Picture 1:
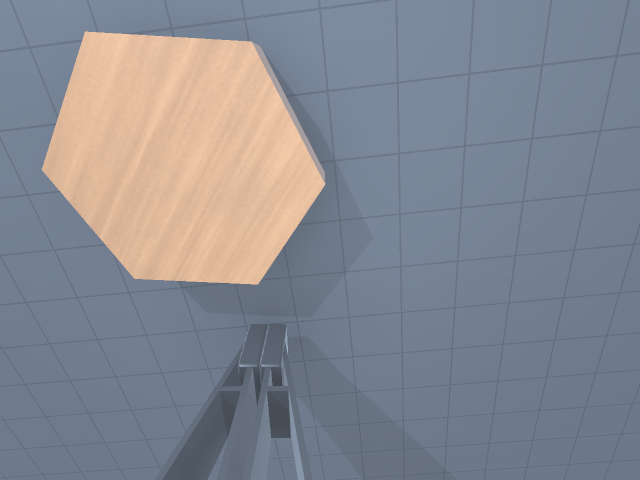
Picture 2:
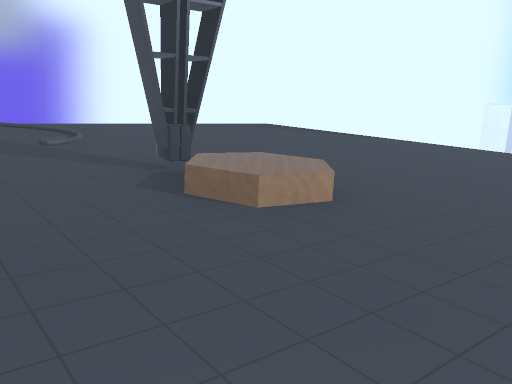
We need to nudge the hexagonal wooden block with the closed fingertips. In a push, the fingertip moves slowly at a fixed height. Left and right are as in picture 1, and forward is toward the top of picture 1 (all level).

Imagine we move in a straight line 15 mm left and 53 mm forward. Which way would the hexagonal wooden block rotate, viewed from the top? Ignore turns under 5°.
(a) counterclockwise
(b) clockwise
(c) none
c

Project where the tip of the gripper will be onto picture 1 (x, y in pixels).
(205, 198)

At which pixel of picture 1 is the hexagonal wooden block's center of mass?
(192, 171)

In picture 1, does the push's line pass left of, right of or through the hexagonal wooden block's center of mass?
Through it

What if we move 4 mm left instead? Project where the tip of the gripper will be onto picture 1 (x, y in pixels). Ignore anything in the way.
(259, 346)
